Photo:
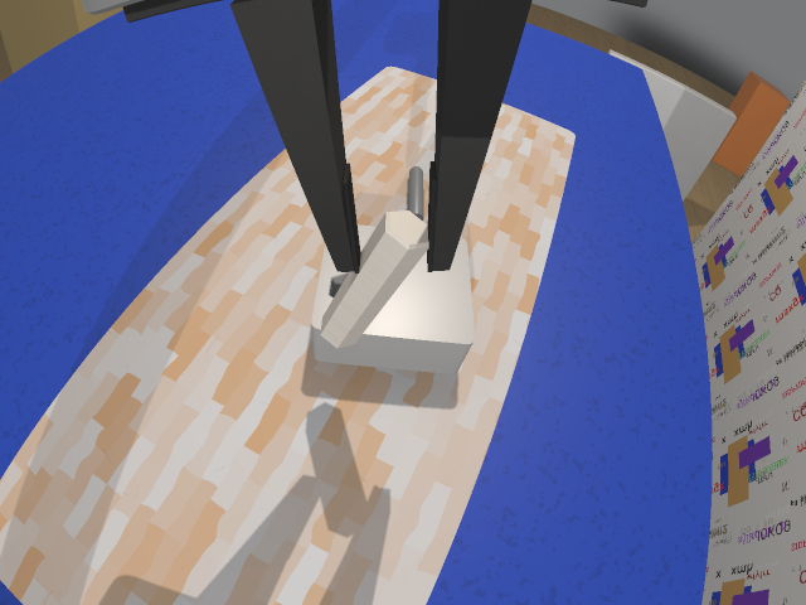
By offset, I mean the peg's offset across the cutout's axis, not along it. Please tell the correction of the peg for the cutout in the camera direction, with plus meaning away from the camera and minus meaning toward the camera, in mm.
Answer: +29 mm

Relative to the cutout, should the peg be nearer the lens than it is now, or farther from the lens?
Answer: Farther

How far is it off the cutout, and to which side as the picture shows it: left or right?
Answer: 4 mm to the left

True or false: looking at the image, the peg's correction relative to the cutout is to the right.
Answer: True

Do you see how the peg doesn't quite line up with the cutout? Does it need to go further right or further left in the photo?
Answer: It needs to go further right.

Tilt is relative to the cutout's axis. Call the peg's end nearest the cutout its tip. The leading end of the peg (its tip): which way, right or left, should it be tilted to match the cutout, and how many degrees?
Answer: Right, 18°

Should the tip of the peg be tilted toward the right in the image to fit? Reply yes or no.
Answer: yes
